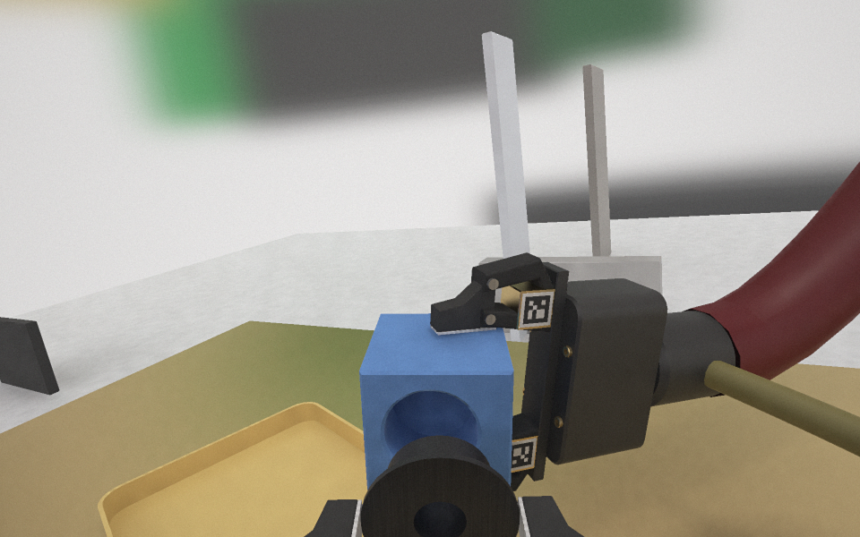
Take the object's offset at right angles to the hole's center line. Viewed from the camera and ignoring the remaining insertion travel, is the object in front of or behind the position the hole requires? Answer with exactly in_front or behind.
behind
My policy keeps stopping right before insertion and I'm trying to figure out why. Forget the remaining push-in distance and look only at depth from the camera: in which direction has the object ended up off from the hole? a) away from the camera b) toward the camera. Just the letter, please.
a
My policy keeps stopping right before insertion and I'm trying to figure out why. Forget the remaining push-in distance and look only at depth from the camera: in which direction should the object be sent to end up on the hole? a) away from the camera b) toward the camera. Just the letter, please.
b
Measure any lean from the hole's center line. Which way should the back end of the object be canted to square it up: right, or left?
It should be canted left.
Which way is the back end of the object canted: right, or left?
It's canted right.
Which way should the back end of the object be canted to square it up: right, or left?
It should be canted left.
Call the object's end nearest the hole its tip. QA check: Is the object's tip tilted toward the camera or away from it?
The tip is tilted 3° toward the camera.
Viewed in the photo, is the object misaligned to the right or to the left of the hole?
Right
